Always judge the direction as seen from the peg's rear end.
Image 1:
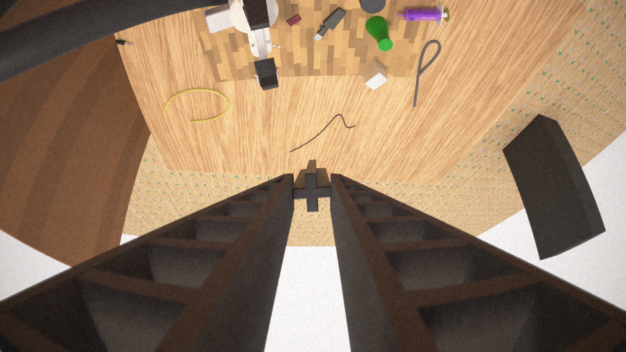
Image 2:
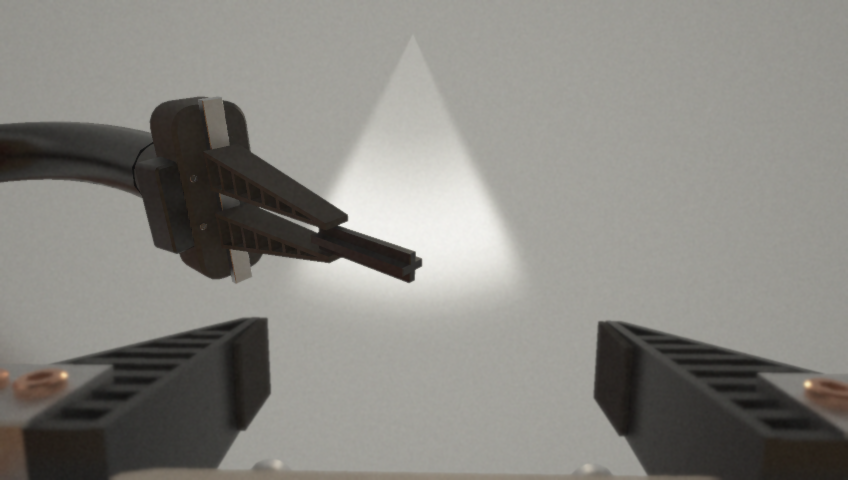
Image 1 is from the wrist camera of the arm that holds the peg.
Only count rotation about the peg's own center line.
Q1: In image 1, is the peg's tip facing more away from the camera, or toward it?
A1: away
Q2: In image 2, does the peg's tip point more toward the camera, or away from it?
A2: toward
